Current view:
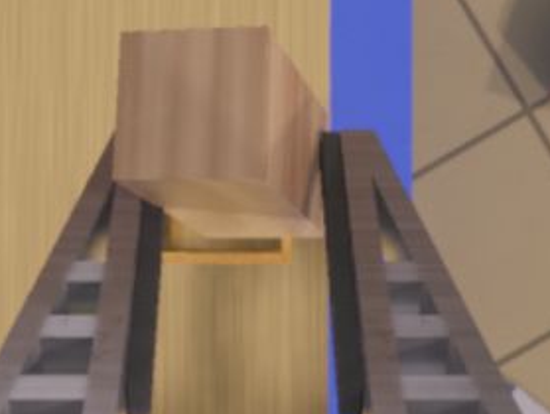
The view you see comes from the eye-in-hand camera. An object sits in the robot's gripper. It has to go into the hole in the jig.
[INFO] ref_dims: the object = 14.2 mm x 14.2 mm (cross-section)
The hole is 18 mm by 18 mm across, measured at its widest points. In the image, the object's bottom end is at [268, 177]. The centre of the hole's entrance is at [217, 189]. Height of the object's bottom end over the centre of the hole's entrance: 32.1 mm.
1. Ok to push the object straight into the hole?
No. Tilt the object's rear end 9 degrees right and 11 degrees down in the image, pivoting on its tip. Move the object 9.0 mm left and 1.4 mm down in the image. Then slide it straight in.
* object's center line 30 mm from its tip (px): [203, 115]
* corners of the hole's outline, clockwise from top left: [154, 126], [281, 126], [280, 253], [153, 253]
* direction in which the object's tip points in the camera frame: [0.22, 0.21, 0.95]
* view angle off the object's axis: 17 degrees
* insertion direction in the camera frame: [0.07, 0.02, 1.00]
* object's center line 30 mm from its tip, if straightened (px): [250, 173]
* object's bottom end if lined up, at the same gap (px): [192, 189]
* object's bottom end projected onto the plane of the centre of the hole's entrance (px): [280, 179]
